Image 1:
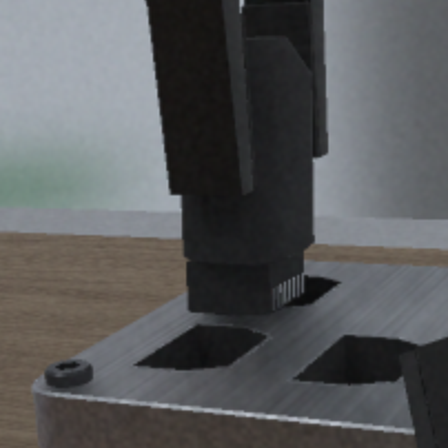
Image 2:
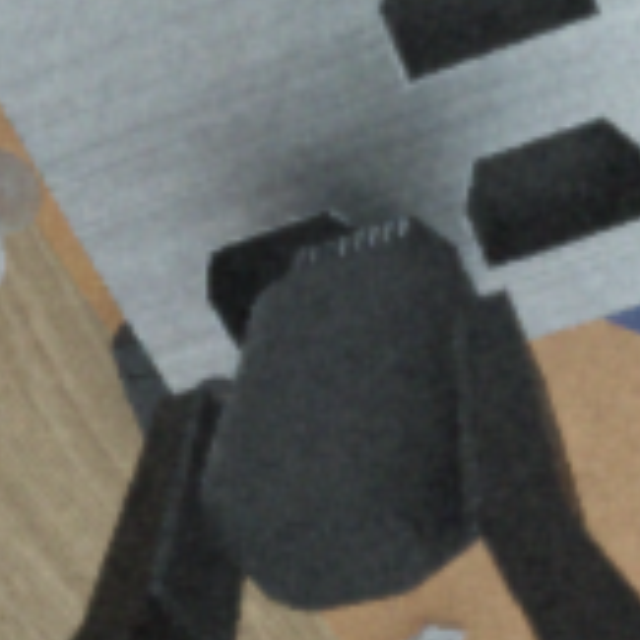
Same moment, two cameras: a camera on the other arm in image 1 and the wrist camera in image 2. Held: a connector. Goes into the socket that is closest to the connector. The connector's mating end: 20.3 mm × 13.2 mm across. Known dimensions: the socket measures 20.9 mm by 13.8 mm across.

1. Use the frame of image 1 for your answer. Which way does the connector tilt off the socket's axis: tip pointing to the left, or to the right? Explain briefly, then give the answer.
Tip at [251, 301]
10 mm back along its center line: [249, 241]
If it were straight, that would be at [247, 242]
The difference has a component of 2.3 px to the right
At about 6.1 px/mm, that's 2.3 / 6.1 = 0.4 mm
Its back end leans asin(0.4 / 10) = 2° that way, so its tip points to the left
So: left

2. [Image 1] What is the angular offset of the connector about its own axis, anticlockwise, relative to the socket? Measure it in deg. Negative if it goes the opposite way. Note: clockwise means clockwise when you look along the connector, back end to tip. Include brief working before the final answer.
Across its tip, its midline runs from [215, 298] to [287, 304]
Matched to the socket, that would run from [215, 298] to [287, 304]
So it's rolled about 0°
So: 0

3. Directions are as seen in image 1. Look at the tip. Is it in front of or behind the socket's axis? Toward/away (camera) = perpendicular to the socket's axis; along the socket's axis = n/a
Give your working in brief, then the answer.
Image 1: tip at [251, 301], socket at [289, 291]
Image 2: tip at [375, 279], socket at [292, 279]
Let g be the gap along the axis, d the offset away from image 1's camera, and s the offset to the right in image 1
s ≈ -6.5 mm
In image 1 it looks -1.3 mm out along the axis: 0.97 g + 0.26 d = -1.3
In image 2 it looks 9.3 mm across the axis (right is positive): -0.55 d - 0.84 s = 9.3
Solving: g = 0.5 mm, d = -7.0 mm
So: in front
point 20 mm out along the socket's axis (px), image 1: [282, 176]
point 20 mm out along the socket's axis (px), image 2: [273, 390]
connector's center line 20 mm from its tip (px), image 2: [359, 390]
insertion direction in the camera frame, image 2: [0.01, -0.46, 0.89]
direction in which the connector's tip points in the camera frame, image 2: [0.06, -0.46, 0.89]
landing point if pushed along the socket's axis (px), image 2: [375, 276]
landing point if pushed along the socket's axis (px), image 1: [251, 304]

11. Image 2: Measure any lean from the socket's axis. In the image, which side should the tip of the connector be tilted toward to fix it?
Left

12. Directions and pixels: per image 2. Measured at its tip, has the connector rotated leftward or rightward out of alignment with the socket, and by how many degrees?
Rightward, 3°
